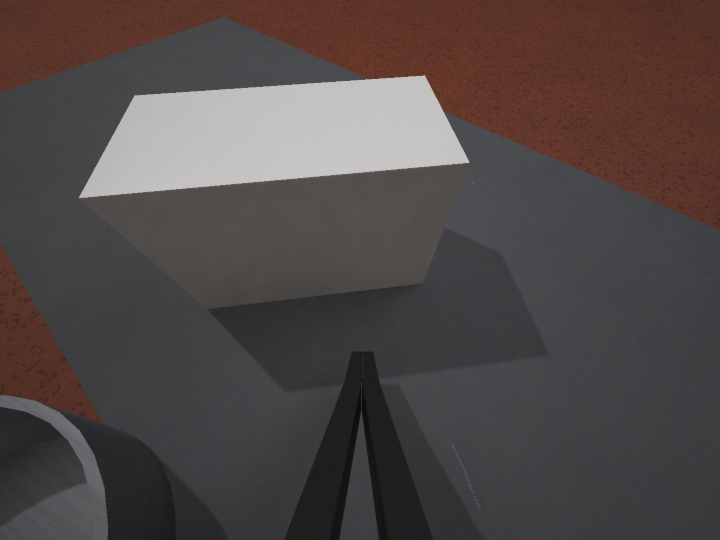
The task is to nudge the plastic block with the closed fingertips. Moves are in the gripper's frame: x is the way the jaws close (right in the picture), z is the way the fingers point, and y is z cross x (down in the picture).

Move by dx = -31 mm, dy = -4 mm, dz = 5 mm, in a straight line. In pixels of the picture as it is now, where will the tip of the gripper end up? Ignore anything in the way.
[297, 348]

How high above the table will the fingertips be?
16 mm

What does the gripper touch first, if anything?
Nothing

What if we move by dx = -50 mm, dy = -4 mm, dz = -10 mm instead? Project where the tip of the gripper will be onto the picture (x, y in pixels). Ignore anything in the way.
[247, 368]
